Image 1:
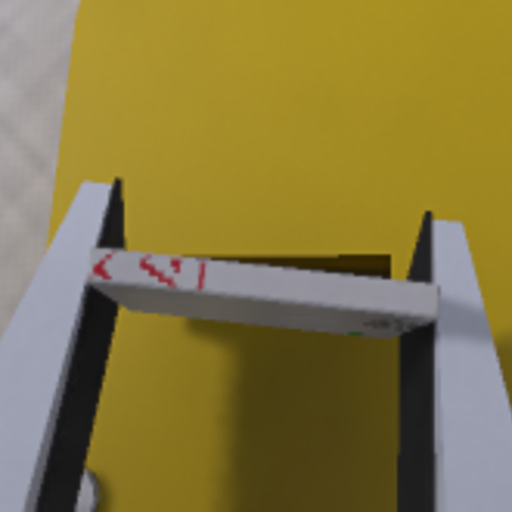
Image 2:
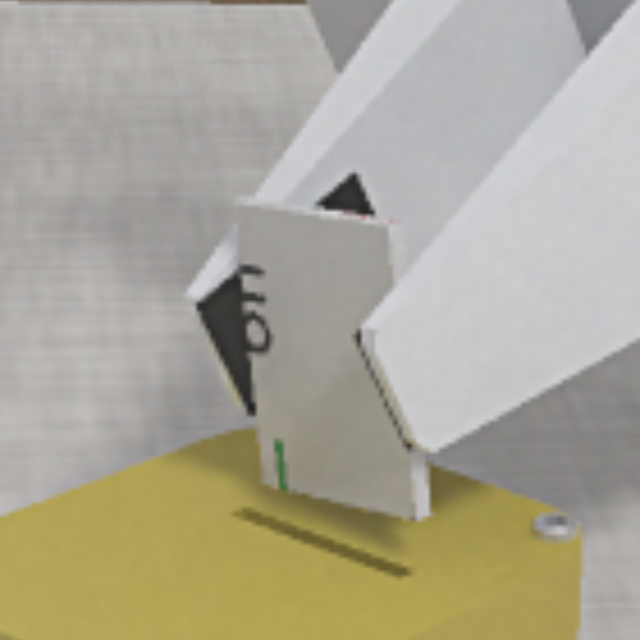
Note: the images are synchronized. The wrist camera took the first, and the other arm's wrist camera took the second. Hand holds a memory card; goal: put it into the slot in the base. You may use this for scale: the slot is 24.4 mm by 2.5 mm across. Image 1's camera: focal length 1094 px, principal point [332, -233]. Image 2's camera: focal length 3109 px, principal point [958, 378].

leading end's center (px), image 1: [260, 312]
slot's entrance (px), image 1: [265, 269]
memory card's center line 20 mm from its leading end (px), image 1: [262, 296]
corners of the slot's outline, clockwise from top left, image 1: [143, 255], [390, 255], [391, 283], [141, 284]
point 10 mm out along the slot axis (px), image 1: [250, 258]
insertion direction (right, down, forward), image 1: [0.09, 0.50, 0.86]
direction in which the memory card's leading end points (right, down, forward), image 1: [-0.06, 0.50, 0.87]
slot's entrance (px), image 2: [321, 542]
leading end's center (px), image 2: [346, 501]
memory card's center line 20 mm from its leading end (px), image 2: [327, 321]
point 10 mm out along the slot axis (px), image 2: [322, 455]
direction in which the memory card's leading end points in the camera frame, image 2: [0.04, 0.96, 0.28]
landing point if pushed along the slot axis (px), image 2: [345, 530]
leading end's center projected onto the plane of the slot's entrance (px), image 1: [265, 315]

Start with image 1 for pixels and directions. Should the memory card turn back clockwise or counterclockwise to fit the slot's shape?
counterclockwise

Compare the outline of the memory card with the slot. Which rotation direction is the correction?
Counterclockwise

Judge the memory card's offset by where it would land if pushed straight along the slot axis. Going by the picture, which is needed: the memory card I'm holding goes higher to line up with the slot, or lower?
higher

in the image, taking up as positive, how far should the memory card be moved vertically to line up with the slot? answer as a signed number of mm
+4 mm

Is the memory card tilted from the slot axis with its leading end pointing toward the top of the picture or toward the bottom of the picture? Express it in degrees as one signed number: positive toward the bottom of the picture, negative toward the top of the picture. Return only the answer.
0

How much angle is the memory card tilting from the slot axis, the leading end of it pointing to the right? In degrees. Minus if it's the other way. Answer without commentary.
-9

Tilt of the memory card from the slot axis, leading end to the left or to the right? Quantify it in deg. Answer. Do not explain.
9° left

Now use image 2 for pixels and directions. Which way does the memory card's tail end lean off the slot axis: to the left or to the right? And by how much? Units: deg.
6° left

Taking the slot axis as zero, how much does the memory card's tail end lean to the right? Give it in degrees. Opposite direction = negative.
-6
